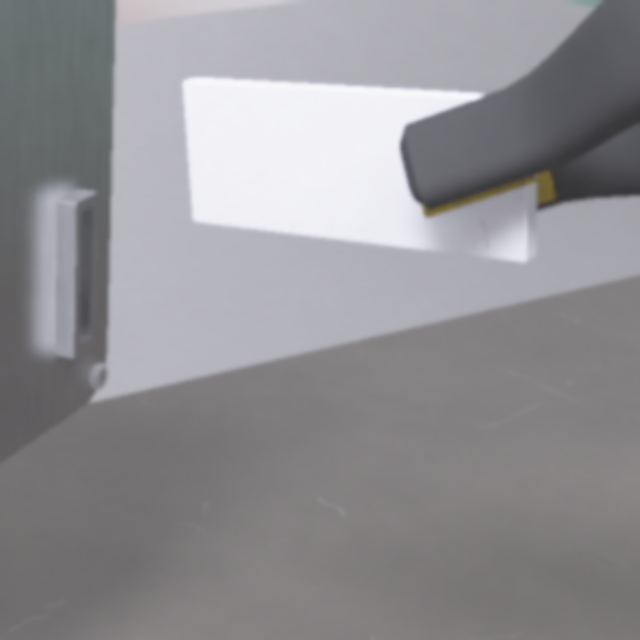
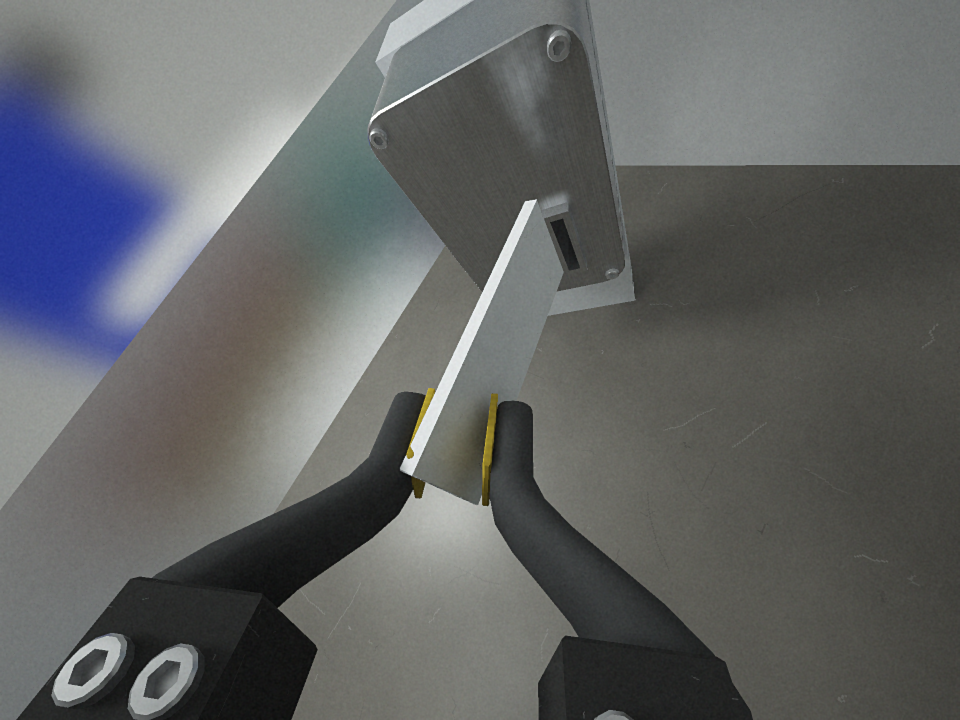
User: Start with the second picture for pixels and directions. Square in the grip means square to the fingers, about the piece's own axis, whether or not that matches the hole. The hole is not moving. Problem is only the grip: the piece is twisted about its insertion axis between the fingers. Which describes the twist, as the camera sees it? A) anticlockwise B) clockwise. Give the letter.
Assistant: A

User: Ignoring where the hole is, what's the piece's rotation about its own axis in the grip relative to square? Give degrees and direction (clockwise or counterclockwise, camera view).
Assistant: 25° counterclockwise

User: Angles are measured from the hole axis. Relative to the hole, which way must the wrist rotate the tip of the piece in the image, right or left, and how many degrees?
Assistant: Left, 16 degrees

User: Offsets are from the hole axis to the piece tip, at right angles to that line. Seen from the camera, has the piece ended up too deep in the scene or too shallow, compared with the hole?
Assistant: Too shallow

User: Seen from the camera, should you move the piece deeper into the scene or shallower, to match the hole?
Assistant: Deeper

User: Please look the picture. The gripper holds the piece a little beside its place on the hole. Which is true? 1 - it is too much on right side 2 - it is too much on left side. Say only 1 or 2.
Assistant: 2
